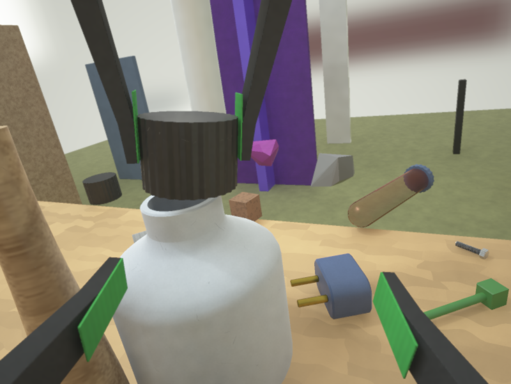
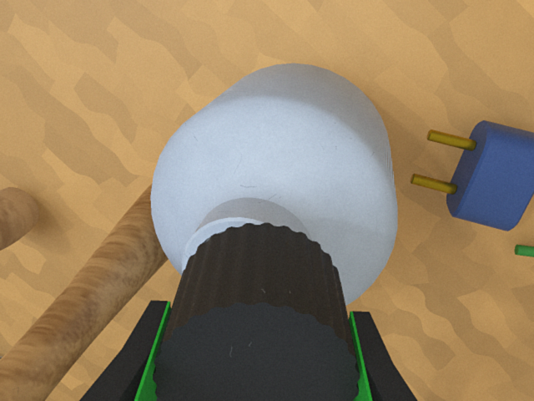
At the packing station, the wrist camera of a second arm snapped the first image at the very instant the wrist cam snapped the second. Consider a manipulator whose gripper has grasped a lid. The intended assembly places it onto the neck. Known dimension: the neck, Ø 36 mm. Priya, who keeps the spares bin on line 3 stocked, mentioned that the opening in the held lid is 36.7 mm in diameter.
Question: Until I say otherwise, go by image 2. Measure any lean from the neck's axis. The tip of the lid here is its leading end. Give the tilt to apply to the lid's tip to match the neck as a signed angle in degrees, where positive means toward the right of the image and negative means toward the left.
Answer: +10°
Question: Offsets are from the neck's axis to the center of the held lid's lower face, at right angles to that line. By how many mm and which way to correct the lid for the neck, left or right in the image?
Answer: 5.6 mm left
